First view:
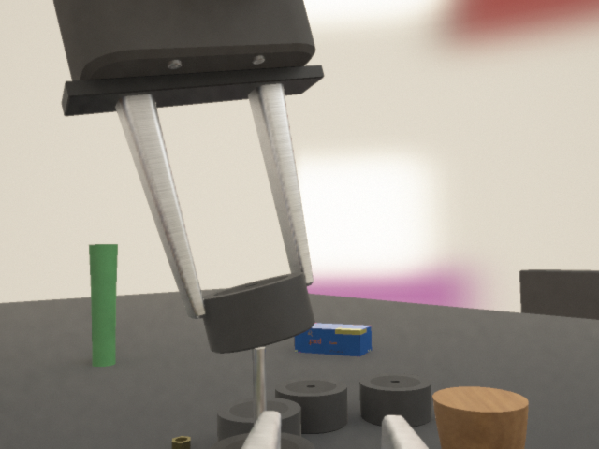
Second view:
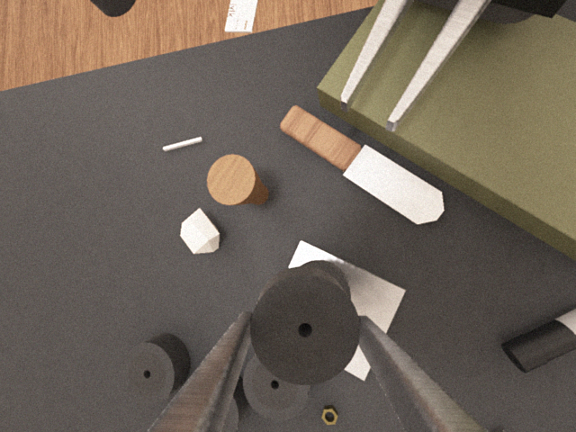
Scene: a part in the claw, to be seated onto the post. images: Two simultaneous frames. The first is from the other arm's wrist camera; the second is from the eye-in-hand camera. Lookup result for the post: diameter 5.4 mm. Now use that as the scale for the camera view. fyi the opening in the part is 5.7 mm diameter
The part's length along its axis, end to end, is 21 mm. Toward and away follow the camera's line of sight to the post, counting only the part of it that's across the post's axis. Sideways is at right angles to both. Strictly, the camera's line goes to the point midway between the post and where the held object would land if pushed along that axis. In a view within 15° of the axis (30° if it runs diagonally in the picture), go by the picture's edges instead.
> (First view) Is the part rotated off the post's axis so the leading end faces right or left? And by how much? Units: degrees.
Right, 13 deg

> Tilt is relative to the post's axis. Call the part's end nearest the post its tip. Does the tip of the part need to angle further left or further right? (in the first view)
Further left
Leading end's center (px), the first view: [263, 336]
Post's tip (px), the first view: [258, 347]
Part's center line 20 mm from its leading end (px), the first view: [252, 288]
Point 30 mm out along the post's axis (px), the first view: [257, 274]
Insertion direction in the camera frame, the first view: [0.02, 1.00, -0.05]
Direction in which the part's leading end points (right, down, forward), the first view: [0.24, 0.97, -0.02]
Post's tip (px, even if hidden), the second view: [306, 313]
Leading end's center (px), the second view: [302, 311]
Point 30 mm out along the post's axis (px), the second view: [296, 333]
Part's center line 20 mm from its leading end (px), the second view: [304, 328]
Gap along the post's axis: 4.8 mm
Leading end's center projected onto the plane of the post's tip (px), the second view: [304, 309]
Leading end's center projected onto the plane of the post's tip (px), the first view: [263, 348]

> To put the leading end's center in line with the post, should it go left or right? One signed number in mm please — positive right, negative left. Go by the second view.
+2.1
